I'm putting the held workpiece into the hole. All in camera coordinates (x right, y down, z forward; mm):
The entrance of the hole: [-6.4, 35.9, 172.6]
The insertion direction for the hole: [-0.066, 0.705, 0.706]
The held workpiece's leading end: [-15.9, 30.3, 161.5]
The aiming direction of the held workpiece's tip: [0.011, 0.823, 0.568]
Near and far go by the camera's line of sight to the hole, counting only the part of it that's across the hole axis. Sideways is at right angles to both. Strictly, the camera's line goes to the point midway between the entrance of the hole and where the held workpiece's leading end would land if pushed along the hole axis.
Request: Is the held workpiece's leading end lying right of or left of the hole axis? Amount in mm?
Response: left, 10 mm
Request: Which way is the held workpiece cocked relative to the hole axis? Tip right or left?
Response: right
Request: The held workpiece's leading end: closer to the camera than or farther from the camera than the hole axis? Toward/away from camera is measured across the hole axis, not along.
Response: closer
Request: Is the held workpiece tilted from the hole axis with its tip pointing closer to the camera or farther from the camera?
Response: closer
